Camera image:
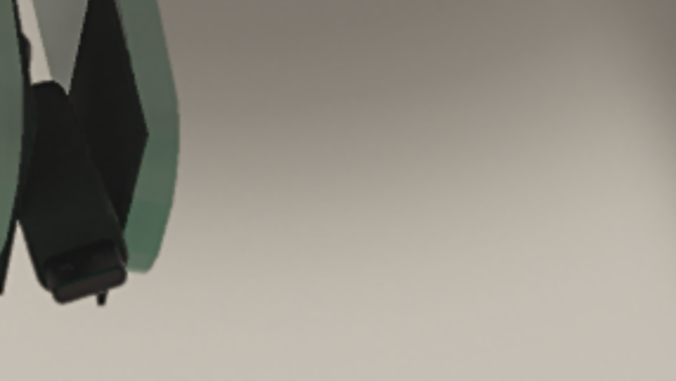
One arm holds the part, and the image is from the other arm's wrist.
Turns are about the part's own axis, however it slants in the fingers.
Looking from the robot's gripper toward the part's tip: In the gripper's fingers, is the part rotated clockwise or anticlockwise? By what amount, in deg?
Clockwise, 26.2°
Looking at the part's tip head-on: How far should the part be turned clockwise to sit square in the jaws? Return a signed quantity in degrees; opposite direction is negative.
26.2
